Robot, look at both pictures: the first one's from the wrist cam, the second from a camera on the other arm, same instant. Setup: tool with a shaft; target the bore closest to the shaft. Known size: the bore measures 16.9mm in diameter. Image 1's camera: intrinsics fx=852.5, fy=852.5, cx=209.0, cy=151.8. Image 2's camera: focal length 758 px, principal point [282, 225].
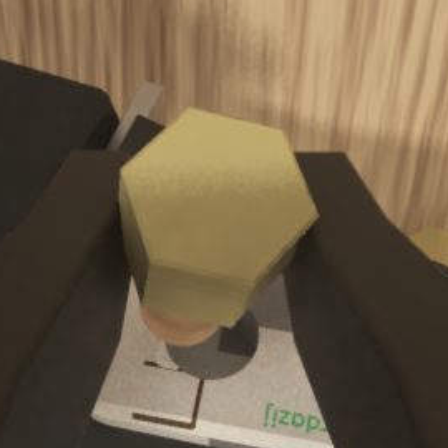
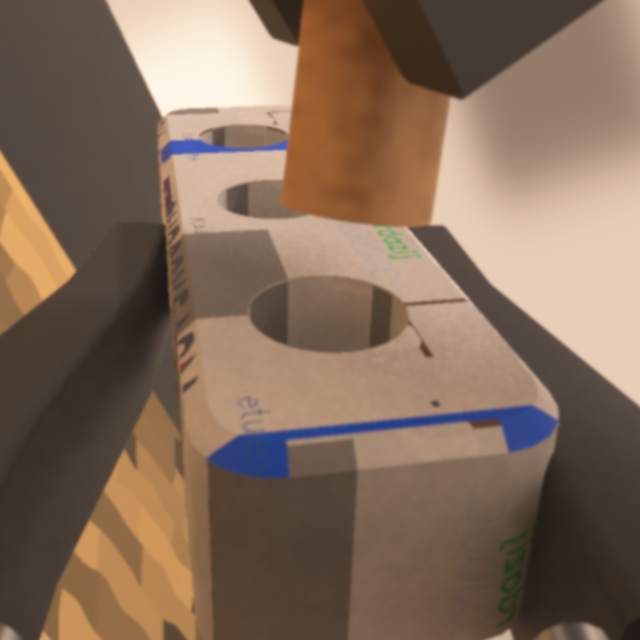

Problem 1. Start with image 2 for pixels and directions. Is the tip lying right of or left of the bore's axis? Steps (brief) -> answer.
Tip at [355, 210], bore at [328, 310]
Gap along the axis ≈ 12.8 mm
Pushed straight in, it lands at [349, 330]
Its miss has a component of 22.3 px right
Scale that way ≈ 9.77 px/mm
Offset = 22.3 / 9.77 = 2.3 mm
=> Right

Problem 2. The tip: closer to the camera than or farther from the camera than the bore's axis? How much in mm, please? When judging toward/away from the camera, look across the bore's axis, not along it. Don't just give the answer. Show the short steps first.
Image 2: tip at [355, 210], bore at [328, 310]
Image 1: tip at [182, 303], bore at [211, 333]
Let g be the gap along the axis, d the offset away from image 2's camera, and s the offset to the right in image 2
s ≈ 2.3 mm
In image 2 it looks 9.4 mm out along the axis: 0.88 g + 0.48 d - 0.01 s = 9.4
In image 1 it looks -4.6 mm across the axis (right is positive): 0.88 d - 0.48 s = -4.6
Solving: g = 12.9 mm, d = -4.0 mm
=> Closer, 4.0 mm

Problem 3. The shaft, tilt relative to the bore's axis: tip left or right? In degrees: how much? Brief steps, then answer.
Tip at [355, 210]
10 mm back along its center line: [370, 103]
If it were straight, that would be at [360, 105]
The difference has a component of 9.7 px right
At about 11.15 px/mm, that's 9.7 / 11.15 = 0.9 mm
Its tail end leans asin(0.9 / 10) = 5° that way, so its tip points left
=> Left, 5°

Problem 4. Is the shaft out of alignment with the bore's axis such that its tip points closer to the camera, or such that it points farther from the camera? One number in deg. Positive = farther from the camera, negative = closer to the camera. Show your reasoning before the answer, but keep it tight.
If it were straight, the shaft would be seen about 69° from end-on
It's seen about 81° from end-on
Its tail end leans 81 - 69 = 12° farther from the camera, so its tip points closer to the camera
=> -12
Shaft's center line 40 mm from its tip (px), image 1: [213, 210]
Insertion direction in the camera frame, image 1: [0.02, 0.59, 0.81]
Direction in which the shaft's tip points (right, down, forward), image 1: [-0.13, 0.44, 0.89]
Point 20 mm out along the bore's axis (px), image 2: [335, 124]
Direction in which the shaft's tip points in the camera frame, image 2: [-0.11, 0.98, 0.18]
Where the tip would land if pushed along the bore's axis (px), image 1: [185, 335]

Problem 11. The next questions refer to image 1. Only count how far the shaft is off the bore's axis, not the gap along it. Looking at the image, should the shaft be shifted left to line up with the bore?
No

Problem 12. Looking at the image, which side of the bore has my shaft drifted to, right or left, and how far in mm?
Left, 4.6 mm

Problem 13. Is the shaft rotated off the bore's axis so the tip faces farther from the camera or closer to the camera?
Farther

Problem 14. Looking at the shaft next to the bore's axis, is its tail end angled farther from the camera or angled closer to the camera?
Closer
